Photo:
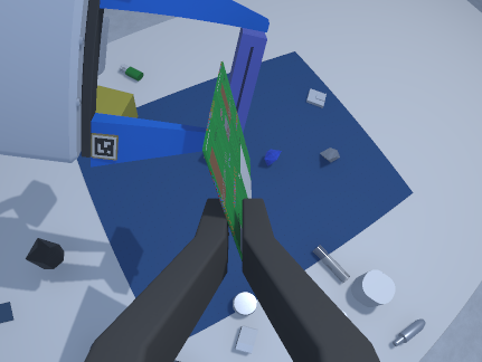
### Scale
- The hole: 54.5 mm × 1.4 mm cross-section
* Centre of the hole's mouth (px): [240, 96]
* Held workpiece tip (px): [236, 112]
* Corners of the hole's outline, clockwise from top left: [250, 48], [253, 48], [230, 141], [228, 140]
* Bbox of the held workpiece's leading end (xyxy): [221, 63, 249, 156]
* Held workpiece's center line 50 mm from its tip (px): [234, 165]
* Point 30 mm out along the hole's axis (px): [239, 120]
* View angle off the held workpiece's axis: 23 degrees
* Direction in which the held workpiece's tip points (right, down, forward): [0.00, -0.51, 0.86]
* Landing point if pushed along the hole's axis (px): [236, 104]

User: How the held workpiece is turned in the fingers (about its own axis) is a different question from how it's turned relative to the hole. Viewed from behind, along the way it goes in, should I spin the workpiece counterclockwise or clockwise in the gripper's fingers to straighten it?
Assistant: clockwise

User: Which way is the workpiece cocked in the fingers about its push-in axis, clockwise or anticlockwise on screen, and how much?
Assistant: anticlockwise, 14°

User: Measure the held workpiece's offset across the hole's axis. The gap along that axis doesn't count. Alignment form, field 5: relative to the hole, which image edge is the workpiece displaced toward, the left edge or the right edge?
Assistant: Left edge

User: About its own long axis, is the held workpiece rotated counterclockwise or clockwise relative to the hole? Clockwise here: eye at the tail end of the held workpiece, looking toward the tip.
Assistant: Counterclockwise

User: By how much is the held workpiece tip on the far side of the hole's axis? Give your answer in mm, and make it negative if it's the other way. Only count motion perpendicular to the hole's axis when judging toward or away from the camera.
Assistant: 4.2

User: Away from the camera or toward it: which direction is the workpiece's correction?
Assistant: Toward the camera.

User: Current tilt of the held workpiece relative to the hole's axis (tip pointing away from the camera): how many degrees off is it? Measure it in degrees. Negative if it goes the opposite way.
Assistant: 0

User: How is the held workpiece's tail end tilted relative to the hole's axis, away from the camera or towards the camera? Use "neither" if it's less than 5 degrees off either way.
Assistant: neither
